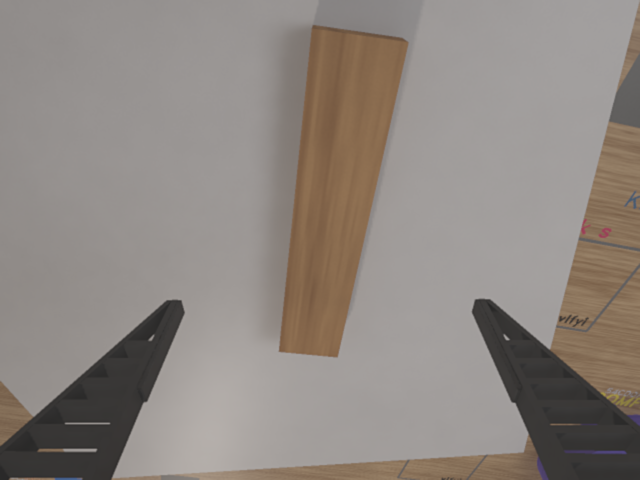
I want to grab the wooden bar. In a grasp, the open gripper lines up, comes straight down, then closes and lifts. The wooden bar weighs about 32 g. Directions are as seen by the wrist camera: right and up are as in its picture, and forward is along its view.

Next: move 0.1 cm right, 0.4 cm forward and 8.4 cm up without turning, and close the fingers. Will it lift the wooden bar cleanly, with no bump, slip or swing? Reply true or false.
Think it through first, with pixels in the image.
Open fingertips: (191, 45) and (471, 41)
Their height above the table: 0.6 cm
Way in: clear.
The fingers overlap it by 0.6 cm from their tips.
Width at the pads: 2.9 cm
Once gripped, the pads press on it head-on.
Weight: about 32 g
Center of mass: (327, 226), 7.0 cm horizontally from the middle of where it's gripped
The pads can hold that.
Answer: true
